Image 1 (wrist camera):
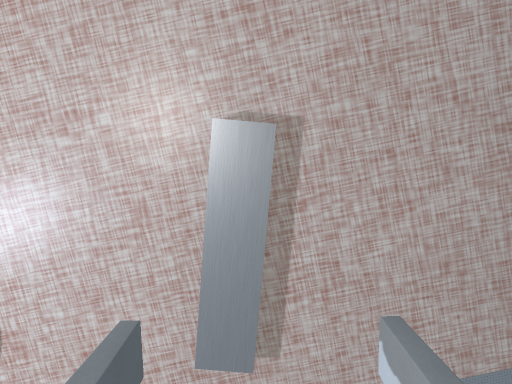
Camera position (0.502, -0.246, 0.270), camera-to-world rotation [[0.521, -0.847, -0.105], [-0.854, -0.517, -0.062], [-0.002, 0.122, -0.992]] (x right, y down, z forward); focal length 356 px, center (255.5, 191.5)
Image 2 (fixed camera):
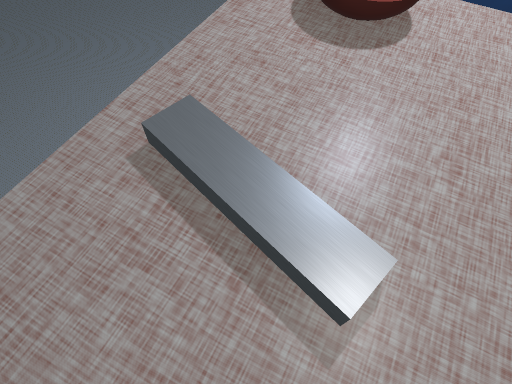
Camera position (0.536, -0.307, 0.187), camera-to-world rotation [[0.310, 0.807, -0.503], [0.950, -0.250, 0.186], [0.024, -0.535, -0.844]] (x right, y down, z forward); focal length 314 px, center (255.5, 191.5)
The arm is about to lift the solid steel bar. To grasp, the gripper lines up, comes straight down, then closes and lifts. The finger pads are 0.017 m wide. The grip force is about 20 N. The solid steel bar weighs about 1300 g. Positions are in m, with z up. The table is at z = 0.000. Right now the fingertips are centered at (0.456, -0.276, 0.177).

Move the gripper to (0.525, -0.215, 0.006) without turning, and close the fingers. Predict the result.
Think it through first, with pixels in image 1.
Open fingertips: (191, 99) and (282, 97)
Their height above the table: 0.006 m
Way in: clear.
Between the pads: nothing. They close 0.006 m to the side of it.
Answer: The fingers miss it, and close on air.
